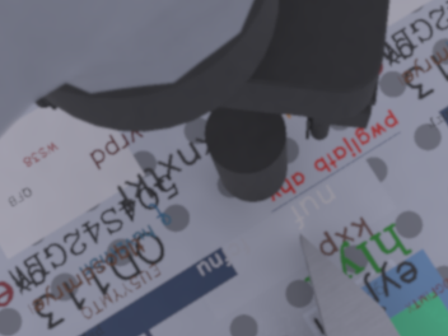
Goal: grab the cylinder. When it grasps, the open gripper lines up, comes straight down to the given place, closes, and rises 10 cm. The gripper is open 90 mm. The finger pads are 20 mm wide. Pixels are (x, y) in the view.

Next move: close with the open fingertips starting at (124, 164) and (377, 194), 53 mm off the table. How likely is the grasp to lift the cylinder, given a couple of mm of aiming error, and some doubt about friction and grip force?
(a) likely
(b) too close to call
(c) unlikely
b
